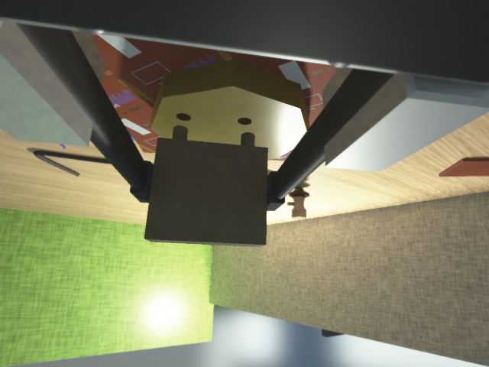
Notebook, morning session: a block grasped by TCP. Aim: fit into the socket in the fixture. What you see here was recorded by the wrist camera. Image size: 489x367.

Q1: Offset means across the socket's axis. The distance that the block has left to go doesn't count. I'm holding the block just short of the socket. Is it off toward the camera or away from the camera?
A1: It's off toward the camera.
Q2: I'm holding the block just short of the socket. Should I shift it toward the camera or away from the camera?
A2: I should shift it away from the camera.
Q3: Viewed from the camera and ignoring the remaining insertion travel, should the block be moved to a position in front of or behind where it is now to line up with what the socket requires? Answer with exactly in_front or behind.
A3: behind
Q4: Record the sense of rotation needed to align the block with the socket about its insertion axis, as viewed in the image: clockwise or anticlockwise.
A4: anticlockwise
